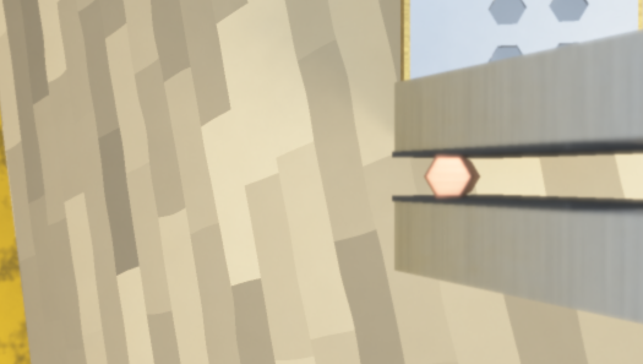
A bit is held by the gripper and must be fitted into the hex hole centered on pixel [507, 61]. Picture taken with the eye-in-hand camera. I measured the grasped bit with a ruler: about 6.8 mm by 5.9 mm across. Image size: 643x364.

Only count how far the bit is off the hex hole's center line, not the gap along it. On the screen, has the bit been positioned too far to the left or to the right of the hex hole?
It has been positioned too far to the left.
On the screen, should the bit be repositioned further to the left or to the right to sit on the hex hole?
It should be repositioned further to the right.
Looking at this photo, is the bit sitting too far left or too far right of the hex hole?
It's sitting too far left.
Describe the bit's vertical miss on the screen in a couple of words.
Too far down
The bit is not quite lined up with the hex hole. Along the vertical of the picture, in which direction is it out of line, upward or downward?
Downward
